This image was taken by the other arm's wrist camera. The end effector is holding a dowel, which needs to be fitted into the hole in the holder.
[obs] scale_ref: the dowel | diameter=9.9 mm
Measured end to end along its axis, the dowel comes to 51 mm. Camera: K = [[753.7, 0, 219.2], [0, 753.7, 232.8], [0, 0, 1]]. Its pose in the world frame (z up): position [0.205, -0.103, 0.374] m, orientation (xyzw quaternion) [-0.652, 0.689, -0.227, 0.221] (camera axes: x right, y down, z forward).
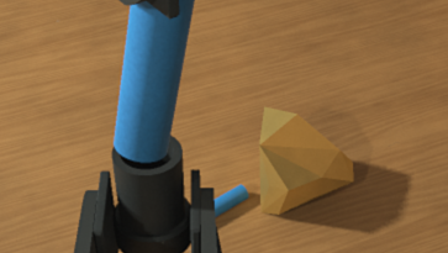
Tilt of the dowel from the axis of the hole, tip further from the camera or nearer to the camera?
nearer
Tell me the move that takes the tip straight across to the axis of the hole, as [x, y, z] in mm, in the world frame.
[8.6, -0.4, -1.2]
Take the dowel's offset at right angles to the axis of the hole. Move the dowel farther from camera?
Yes
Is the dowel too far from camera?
No
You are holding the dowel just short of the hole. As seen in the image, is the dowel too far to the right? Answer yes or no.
No
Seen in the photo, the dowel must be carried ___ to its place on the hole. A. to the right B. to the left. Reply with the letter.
A
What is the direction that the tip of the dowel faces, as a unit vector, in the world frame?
[-0.20, 0.21, -0.96]
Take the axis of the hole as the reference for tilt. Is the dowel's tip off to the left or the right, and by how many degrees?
The left, 11.5°
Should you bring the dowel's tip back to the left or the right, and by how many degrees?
The right, 11.5°
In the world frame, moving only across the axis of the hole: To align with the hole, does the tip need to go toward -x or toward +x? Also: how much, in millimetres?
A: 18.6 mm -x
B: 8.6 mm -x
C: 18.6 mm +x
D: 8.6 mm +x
D
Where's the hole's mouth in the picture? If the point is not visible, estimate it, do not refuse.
[147, 152]
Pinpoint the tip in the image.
[141, 145]
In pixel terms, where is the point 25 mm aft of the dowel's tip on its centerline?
[160, 18]
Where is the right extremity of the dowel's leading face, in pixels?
[167, 148]
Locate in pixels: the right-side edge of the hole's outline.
[174, 149]
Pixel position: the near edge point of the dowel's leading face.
[142, 162]
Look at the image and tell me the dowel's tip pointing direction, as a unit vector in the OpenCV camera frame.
[-0.19, 0.74, 0.64]
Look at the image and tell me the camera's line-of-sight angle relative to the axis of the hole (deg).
51.1°
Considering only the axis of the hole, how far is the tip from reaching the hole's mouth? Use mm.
8.5 mm
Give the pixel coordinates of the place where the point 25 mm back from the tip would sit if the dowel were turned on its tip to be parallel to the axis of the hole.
[129, 21]
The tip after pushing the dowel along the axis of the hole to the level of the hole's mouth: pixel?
[144, 181]
